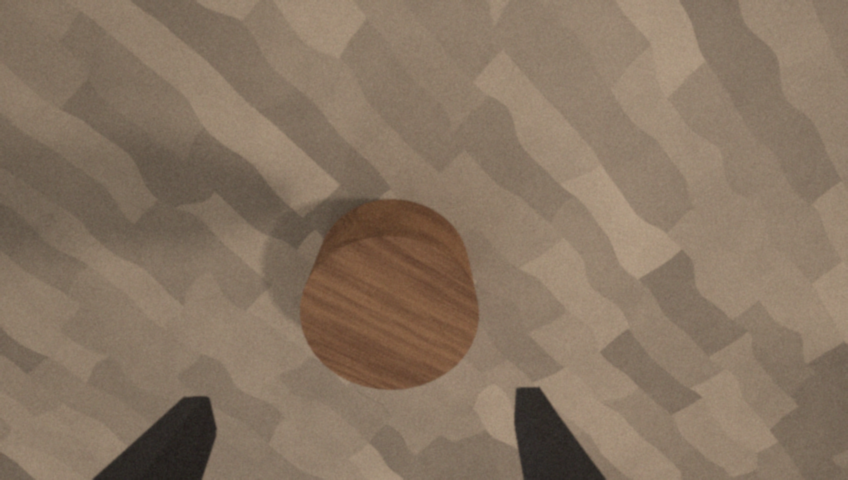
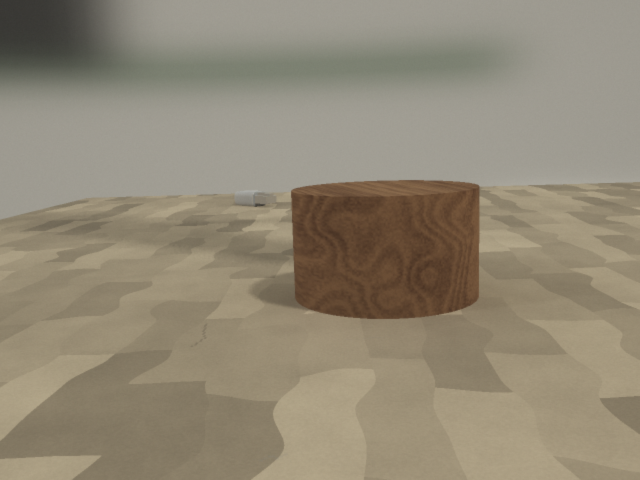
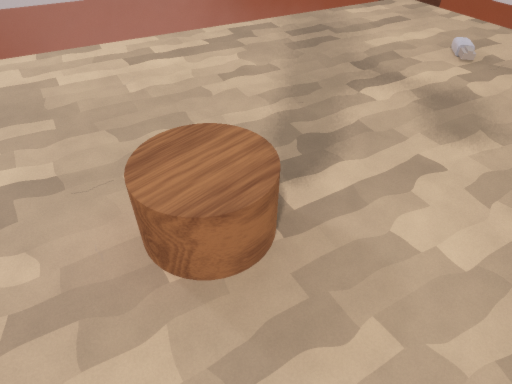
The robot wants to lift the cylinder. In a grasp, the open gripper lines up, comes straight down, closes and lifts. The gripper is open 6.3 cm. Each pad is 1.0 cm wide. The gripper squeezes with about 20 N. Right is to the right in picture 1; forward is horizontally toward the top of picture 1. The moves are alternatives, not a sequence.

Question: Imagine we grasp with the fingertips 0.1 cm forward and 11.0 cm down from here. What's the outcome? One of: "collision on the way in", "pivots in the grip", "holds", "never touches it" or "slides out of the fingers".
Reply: slides out of the fingers

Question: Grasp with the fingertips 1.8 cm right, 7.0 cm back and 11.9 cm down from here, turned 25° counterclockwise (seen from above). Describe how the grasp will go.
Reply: It slips out as the fingers close.

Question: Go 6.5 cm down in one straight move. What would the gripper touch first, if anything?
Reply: Nothing

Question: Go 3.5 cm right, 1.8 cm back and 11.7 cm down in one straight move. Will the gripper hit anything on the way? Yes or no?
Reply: Yes

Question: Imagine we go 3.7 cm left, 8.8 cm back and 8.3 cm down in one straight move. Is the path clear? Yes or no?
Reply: Yes
